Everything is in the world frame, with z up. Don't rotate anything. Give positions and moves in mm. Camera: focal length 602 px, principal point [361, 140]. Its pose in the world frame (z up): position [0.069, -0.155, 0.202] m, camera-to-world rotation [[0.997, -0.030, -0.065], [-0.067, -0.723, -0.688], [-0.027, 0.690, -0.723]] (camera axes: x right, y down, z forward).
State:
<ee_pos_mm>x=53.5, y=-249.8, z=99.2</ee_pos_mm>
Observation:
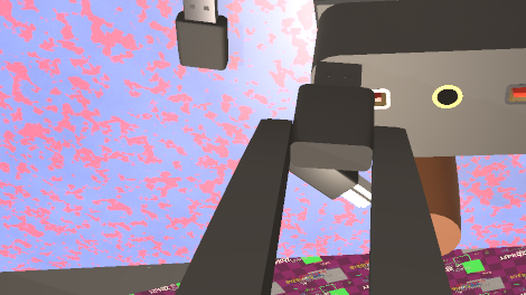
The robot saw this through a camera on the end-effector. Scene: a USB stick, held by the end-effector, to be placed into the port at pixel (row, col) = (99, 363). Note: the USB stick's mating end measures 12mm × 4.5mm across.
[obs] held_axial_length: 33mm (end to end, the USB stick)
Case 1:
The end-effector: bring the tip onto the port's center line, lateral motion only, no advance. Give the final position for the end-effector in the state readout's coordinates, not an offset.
x=59.3, y=-262.0, z=99.2
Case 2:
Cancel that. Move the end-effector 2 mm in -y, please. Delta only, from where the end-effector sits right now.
x=0.0, y=-2.0, z=0.0
